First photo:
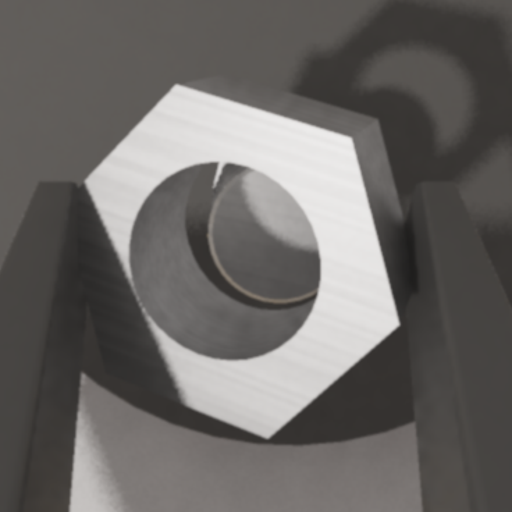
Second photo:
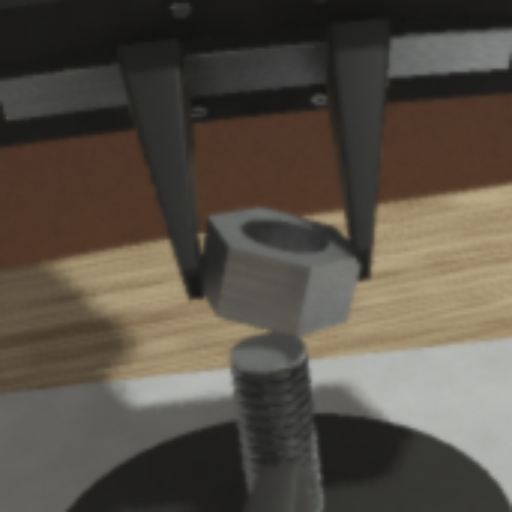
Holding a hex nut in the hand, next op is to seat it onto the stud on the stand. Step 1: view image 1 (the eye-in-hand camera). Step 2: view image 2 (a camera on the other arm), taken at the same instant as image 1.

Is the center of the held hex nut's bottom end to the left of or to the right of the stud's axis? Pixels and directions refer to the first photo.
Left

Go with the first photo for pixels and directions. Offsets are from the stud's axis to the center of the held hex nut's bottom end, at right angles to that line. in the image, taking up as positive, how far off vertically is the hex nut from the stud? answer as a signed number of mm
+4.0 mm

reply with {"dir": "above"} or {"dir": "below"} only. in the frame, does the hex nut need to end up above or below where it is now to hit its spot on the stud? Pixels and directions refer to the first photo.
{"dir": "below"}

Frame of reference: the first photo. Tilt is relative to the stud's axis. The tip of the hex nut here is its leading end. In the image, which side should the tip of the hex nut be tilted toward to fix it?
Left

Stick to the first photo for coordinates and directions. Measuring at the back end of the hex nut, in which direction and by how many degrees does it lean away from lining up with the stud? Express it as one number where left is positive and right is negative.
+17°
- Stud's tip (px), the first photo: (280, 233)
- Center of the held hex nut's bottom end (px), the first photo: (266, 225)
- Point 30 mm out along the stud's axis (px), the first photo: (290, 296)
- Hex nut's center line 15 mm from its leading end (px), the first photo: (228, 256)
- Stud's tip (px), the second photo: (267, 349)
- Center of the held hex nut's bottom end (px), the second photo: (270, 303)
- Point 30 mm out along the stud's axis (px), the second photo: (254, 234)
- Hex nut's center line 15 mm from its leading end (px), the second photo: (283, 243)
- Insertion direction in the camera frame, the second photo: [0.04, 0.88, 0.47]
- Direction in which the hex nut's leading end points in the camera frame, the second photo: [-0.24, 0.89, 0.39]
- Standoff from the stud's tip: 14.1 mm
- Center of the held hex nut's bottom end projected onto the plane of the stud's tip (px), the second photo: (276, 356)
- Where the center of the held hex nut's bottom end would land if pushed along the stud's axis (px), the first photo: (264, 203)

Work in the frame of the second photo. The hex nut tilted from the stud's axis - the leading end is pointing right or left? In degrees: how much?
Left, 17 deg

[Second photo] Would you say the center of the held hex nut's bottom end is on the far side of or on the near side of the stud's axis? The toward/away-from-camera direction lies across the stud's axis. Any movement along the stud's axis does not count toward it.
Near side

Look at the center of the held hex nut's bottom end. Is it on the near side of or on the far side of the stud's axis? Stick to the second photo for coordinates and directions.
Near side
